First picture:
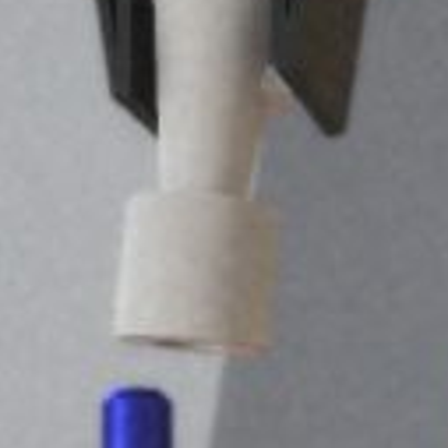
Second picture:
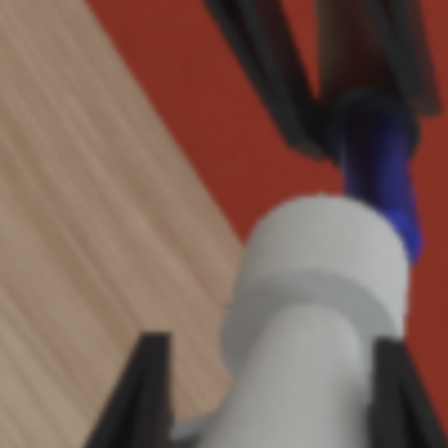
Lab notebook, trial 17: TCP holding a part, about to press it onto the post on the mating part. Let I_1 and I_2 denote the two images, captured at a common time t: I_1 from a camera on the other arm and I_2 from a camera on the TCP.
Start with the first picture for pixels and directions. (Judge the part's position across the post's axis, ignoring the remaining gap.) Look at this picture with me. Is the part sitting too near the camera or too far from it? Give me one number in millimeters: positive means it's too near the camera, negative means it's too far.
+2.5 mm
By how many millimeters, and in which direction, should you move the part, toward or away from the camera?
2.5 mm away from the camera
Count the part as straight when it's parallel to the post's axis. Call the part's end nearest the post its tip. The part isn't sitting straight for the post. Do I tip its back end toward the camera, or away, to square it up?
Away
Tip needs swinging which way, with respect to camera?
Toward the camera.
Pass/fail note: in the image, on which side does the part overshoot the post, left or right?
Right
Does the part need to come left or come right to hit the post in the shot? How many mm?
Left, 5.3 mm
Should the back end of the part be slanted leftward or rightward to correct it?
It should be slanted leftward.
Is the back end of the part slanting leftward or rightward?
It slants rightward.
